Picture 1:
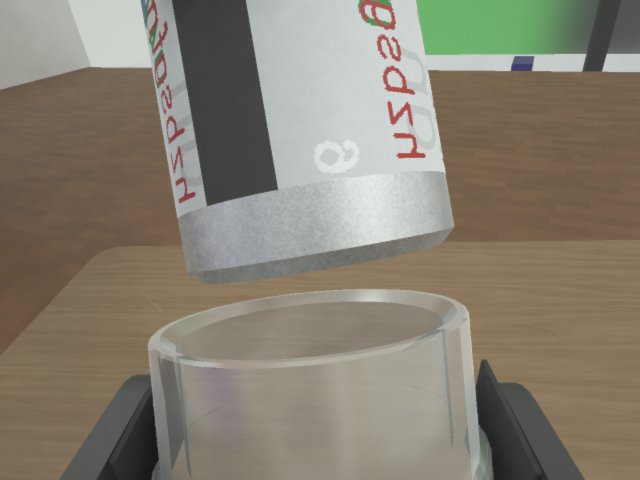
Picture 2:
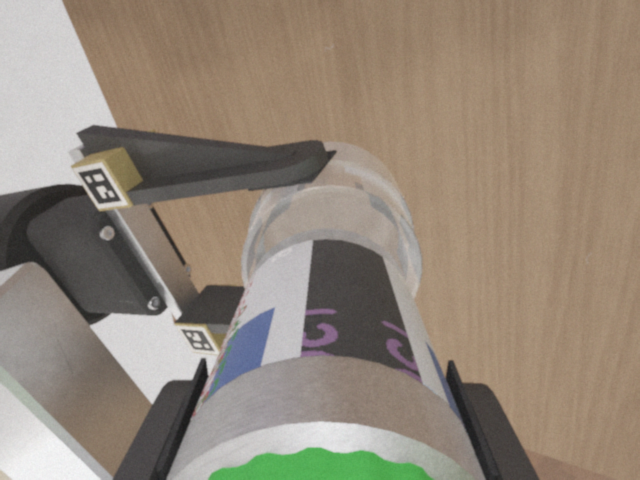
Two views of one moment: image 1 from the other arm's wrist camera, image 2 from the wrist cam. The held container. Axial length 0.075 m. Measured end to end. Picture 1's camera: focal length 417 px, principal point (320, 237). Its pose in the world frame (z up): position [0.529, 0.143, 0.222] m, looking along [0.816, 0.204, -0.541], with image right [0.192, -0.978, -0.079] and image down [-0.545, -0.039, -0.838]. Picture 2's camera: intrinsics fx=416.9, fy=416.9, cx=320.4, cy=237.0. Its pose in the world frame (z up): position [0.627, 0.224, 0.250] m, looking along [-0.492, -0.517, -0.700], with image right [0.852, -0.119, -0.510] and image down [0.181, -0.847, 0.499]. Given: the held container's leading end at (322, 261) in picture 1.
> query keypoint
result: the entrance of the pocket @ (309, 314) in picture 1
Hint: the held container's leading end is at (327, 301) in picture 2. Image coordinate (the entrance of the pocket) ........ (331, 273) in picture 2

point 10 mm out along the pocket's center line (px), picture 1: (303, 252)
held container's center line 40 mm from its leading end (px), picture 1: (279, 8)
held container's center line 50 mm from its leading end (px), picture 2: (325, 475)
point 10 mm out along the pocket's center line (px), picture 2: (331, 293)
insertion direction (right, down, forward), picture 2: [0.02, -0.41, 0.91]
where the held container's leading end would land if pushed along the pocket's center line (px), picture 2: (327, 284)
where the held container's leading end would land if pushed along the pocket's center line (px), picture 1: (327, 315)
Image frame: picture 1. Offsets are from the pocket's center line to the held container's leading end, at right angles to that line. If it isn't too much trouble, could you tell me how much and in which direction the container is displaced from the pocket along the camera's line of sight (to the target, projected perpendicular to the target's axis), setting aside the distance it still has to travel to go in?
2.1 mm toward the camera
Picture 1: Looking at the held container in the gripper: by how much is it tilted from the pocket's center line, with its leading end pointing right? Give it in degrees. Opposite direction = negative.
5
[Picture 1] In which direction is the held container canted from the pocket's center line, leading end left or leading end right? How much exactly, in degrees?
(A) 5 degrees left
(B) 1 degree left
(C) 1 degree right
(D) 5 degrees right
D
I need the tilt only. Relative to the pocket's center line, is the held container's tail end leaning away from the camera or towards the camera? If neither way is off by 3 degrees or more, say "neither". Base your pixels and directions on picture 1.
neither
